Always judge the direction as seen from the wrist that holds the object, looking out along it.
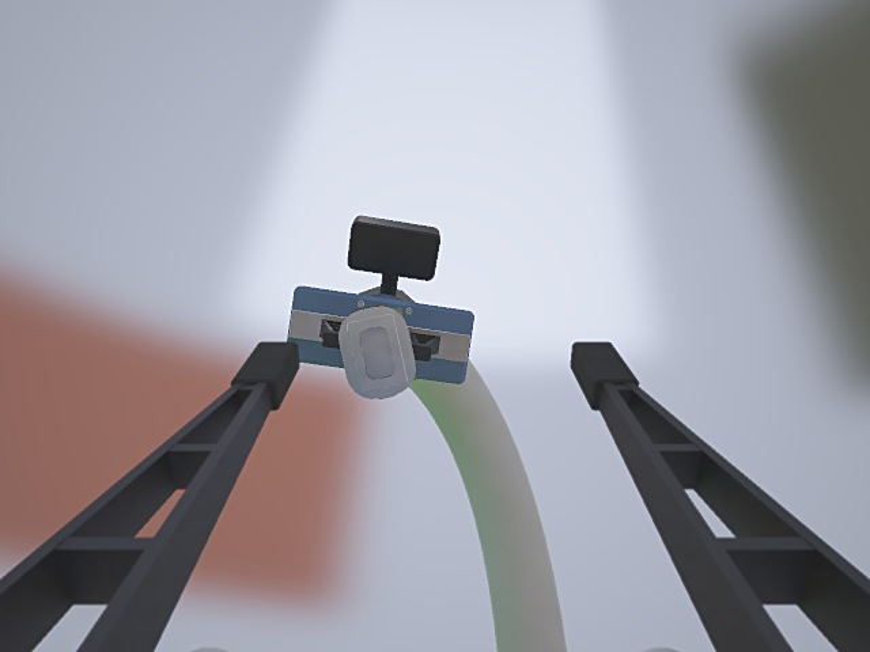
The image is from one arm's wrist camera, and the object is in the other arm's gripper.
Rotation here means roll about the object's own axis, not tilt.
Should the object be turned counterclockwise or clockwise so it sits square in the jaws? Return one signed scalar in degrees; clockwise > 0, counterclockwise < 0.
-21
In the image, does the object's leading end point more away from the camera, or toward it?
toward
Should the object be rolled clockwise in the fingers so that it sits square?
no
